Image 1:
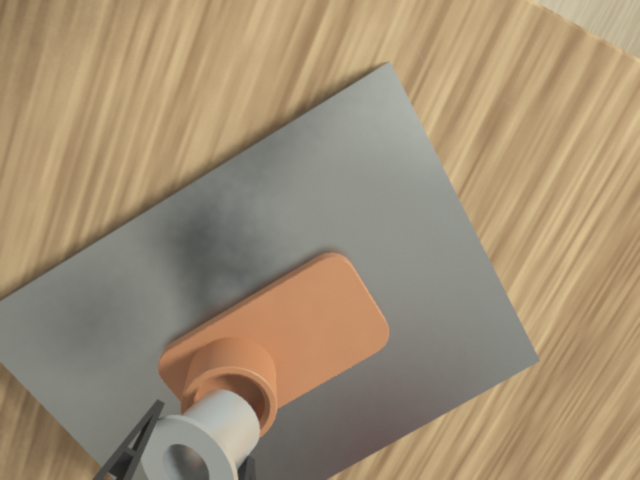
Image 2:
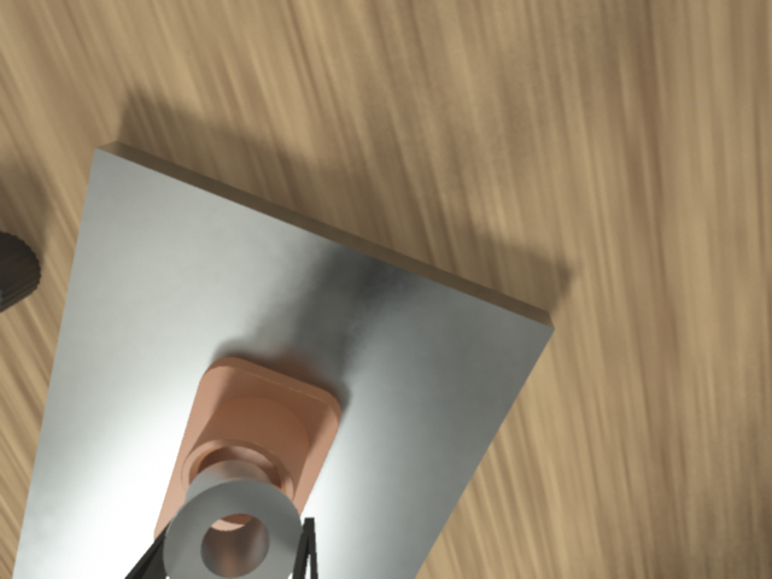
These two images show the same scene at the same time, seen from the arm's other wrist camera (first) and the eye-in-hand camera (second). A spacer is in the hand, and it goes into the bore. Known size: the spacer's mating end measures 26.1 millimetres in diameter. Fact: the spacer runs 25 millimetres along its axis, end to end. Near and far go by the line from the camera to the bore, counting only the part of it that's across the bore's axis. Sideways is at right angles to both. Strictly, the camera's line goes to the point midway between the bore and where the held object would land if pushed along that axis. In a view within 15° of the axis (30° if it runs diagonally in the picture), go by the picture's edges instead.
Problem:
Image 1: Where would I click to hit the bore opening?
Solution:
(229, 409)
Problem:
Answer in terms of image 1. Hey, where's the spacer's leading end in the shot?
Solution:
(227, 421)
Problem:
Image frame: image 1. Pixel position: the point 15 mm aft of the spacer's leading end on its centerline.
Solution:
(204, 447)
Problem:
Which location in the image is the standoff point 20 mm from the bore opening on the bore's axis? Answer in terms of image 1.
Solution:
(225, 445)
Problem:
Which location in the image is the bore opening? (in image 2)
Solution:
(237, 486)
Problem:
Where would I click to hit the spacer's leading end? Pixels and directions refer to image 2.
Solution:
(229, 502)
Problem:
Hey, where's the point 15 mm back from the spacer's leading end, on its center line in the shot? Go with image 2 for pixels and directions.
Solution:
(233, 526)
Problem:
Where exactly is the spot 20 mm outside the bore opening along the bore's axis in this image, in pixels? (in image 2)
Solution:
(215, 534)
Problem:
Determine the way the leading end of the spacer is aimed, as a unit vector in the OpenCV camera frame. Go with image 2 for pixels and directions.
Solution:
[-0.30, -0.11, 0.95]
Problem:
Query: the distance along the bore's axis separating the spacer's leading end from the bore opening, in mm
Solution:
7.3
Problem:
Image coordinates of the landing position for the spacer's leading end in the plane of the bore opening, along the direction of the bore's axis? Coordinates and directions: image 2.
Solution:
(237, 485)
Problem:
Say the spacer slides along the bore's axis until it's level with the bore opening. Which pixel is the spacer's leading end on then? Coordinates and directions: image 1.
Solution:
(228, 409)
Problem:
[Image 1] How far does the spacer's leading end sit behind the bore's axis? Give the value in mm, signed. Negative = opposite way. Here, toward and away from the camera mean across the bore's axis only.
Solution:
+0.1
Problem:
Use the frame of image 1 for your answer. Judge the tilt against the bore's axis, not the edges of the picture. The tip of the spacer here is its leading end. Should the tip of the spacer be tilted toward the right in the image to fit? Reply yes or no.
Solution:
no
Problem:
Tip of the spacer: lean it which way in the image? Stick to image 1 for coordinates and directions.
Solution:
Left
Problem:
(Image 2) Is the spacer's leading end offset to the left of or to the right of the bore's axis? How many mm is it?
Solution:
0.0 mm
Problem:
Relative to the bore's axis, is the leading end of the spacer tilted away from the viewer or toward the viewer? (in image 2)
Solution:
Away
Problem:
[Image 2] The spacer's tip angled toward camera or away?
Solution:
away
